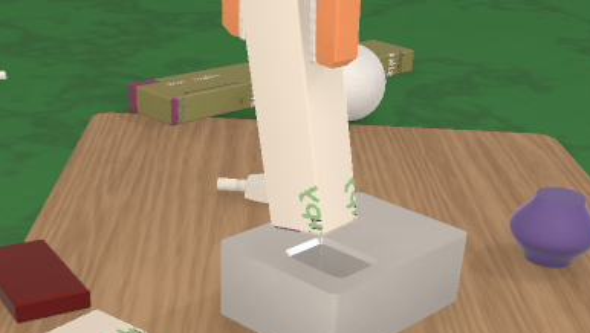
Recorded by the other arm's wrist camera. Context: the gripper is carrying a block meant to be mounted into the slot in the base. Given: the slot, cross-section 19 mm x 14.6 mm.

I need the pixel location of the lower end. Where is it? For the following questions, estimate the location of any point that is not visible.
(314, 225)

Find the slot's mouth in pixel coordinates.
(330, 256)

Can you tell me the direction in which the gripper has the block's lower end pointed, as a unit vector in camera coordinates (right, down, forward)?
[0.10, 0.89, 0.44]

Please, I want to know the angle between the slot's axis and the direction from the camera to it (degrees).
65 degrees

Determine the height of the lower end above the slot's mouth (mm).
13.3 mm

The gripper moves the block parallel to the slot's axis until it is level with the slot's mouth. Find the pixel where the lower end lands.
(311, 272)

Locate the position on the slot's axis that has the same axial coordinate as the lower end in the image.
(334, 210)

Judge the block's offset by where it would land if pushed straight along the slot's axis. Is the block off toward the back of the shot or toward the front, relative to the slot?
Toward the front

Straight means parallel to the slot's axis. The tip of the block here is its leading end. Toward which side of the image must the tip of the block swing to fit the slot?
Left

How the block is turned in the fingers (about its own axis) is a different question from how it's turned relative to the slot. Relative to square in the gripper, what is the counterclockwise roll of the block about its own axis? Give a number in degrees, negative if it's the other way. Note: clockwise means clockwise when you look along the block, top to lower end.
6
